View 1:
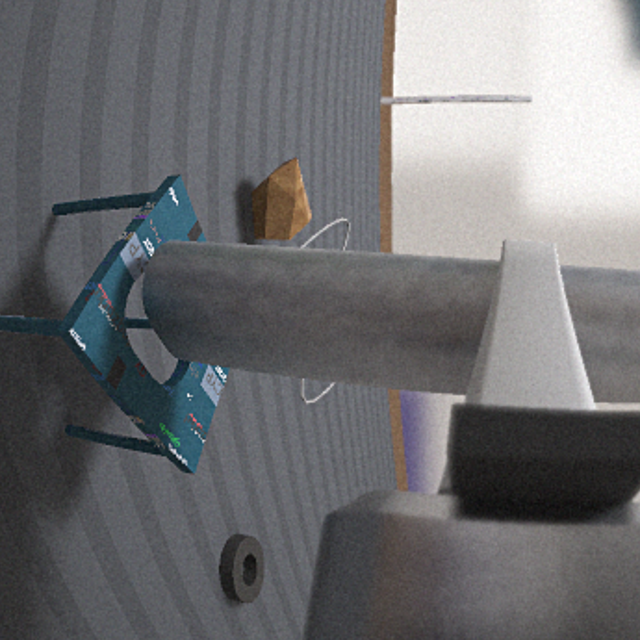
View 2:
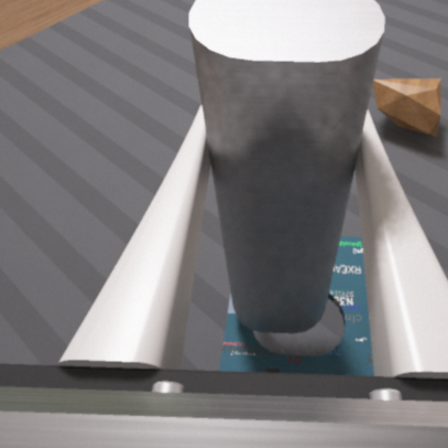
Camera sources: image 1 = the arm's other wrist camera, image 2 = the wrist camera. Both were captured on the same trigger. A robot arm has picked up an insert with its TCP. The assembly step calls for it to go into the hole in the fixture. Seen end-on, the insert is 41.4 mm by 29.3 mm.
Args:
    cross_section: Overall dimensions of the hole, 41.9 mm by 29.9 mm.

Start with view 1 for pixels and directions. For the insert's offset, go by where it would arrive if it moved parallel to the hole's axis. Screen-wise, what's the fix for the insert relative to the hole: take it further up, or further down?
Take it further down on the screen.
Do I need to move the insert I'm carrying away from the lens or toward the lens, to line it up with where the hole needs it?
I need to move it away from the lens.
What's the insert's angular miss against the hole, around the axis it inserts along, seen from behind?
2 degrees counterclockwise
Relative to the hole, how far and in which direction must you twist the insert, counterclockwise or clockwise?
Twist it 2° clockwise.
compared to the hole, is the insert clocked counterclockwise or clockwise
counterclockwise
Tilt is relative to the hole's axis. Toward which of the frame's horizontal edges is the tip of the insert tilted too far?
Toward the top edge
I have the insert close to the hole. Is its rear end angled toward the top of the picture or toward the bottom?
Bottom
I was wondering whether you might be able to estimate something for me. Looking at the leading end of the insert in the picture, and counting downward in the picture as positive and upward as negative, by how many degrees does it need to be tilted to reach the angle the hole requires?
+4°
